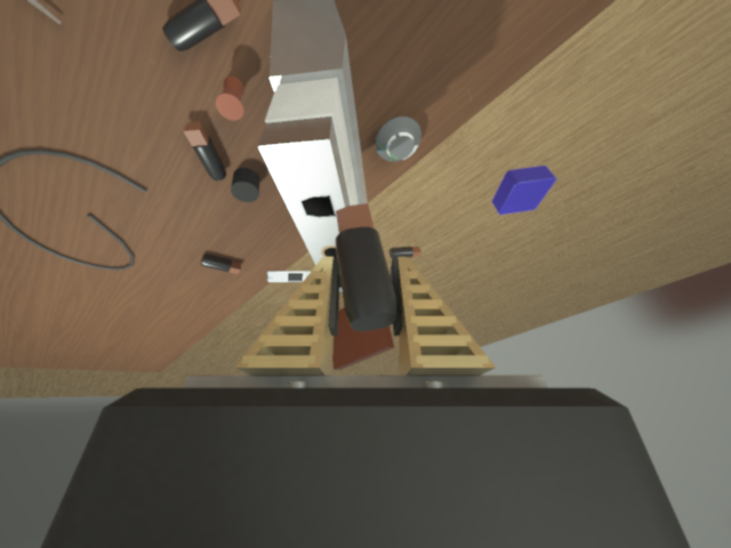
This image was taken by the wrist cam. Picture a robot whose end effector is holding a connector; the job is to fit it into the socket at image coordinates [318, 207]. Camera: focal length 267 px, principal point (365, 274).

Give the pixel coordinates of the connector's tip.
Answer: (352, 215)
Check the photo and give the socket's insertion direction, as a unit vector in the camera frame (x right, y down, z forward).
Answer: [0.00, -0.86, 0.51]
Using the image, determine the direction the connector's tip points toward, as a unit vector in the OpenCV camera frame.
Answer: [-0.17, -0.83, 0.53]
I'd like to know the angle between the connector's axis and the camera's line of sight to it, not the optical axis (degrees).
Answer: 45
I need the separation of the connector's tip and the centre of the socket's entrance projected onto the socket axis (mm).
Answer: 10.2
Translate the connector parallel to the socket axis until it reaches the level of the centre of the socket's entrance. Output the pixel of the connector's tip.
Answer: (352, 199)
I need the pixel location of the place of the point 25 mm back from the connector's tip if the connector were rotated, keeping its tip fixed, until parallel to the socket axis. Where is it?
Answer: (350, 263)
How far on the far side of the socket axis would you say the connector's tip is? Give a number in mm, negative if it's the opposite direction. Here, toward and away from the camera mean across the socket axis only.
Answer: -7.6
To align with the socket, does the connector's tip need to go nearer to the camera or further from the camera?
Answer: further
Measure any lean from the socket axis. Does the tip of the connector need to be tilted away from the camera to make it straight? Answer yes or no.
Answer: no
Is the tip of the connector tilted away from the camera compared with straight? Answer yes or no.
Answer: yes
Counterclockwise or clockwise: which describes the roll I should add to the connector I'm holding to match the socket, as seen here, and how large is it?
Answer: Counterclockwise, 6°.
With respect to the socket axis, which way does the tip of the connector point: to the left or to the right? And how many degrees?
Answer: 9° left
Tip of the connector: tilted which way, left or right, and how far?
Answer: 9° to the left
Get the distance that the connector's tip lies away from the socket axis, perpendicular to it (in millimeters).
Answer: 17.4
